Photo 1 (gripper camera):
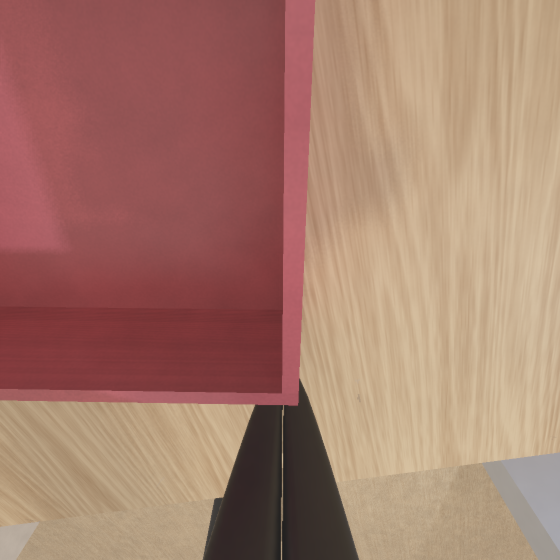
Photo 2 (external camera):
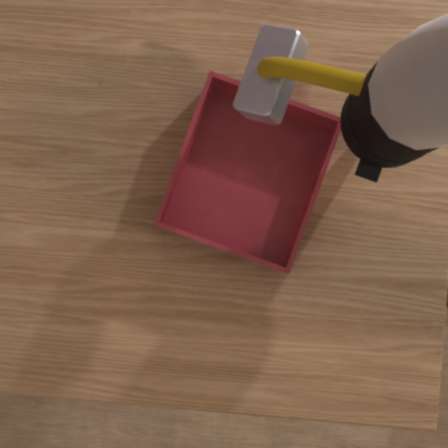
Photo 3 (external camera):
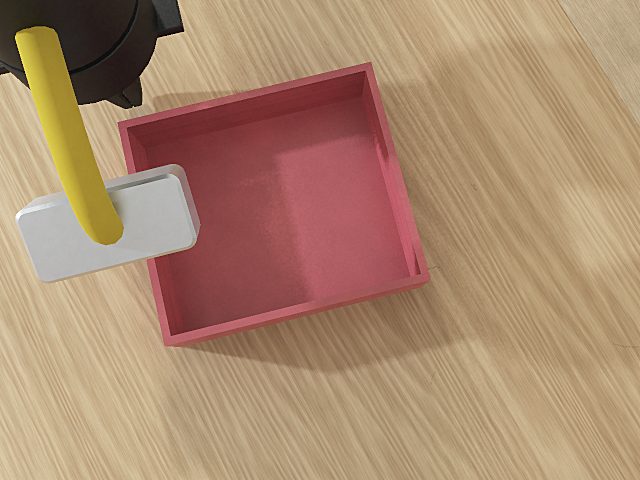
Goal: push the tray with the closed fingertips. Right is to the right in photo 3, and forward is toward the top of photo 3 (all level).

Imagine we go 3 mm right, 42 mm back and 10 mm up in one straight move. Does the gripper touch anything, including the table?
Yes.
